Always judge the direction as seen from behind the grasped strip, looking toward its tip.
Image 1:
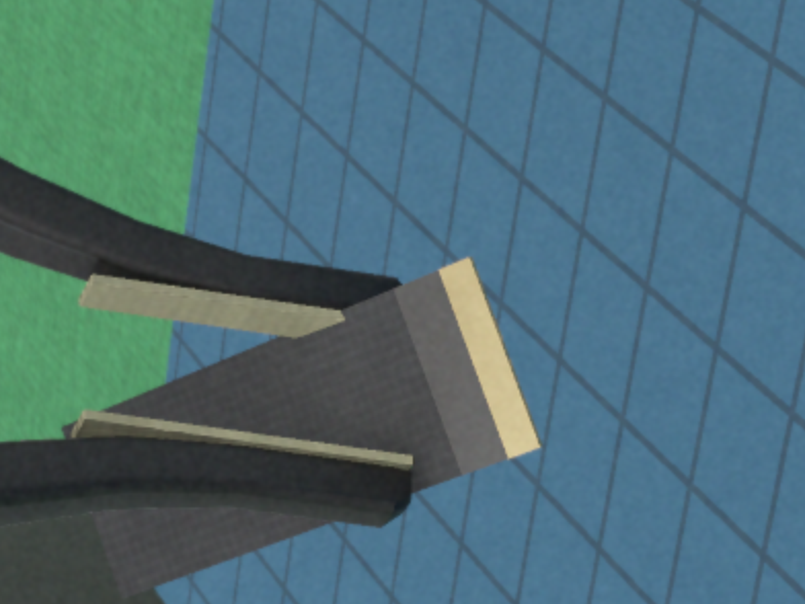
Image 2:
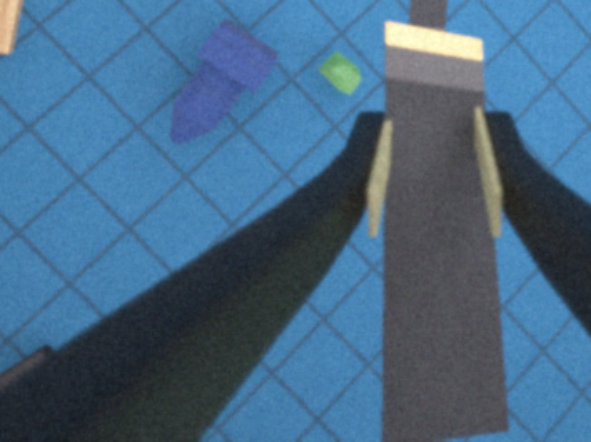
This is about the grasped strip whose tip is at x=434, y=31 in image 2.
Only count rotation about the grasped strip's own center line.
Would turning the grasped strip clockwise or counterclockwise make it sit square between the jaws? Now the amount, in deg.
Counterclockwise, 30 deg
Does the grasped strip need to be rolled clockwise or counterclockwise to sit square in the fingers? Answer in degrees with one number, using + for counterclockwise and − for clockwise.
30
